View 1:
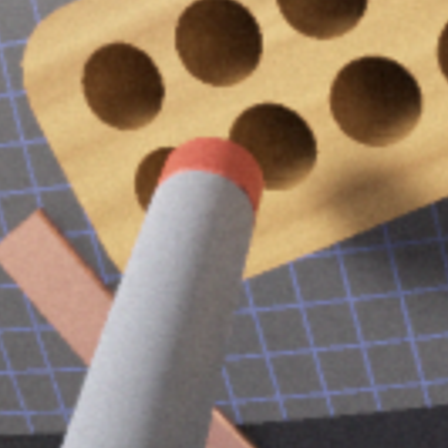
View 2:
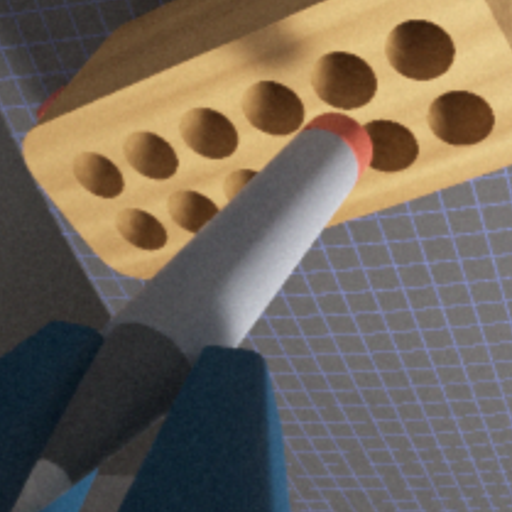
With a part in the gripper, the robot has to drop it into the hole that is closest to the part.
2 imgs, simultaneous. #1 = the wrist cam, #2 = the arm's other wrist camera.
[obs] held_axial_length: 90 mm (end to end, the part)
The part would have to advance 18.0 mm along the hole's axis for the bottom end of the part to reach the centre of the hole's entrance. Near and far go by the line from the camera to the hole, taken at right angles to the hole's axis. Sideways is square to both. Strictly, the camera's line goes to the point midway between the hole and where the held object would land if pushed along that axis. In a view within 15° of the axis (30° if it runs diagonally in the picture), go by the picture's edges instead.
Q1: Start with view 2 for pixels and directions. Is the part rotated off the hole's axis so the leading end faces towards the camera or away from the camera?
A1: Away
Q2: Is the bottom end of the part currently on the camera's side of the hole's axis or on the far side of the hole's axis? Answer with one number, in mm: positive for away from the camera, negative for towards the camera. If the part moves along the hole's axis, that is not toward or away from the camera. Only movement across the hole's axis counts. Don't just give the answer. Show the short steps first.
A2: View 2: leading end at (338, 144), hole at (343, 81)
View 1: leading end at (215, 175), hole at (272, 147)
Let g be the gap along the axis, d the offset away from view 2's camera, and s the offset to the right in view 2
s ≈ 2.8 mm
In view 2 it looks 10.4 mm out along the axis: 0.56 g + 0.83 d - 0.01 s = 10.4
In view 1 it looks 7.5 mm out along the axis: 0.39 g - 0.86 d + 0.35 s = 7.5
Solving: g = 17.9 mm, d = 0.5 mm
So: 0.5
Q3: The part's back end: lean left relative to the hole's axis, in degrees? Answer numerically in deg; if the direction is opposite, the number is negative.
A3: 11
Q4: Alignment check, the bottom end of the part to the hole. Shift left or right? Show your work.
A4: Leading end at (338, 144), hole at (343, 81)
Gap along the axis ≈ 18.0 mm
Pushed straight in, it lands at (356, 88)
Its miss has a component of 14.9 px right
Scale that way ≈ 5.35 px/mm
Offset = 14.9 / 5.35 = 2.8 mm
So: Left
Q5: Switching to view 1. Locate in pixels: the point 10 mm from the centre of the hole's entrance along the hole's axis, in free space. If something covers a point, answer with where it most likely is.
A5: (252, 168)
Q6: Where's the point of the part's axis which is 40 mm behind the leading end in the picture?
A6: (151, 390)
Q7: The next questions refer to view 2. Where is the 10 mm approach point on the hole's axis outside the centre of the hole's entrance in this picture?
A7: (333, 110)
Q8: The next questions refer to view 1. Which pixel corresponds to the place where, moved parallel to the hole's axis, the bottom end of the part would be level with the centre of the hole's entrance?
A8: (254, 136)
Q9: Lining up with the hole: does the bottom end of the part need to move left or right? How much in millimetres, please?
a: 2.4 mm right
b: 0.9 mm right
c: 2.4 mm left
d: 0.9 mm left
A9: a
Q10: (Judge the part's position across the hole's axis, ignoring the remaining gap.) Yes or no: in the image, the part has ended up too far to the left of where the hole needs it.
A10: Yes
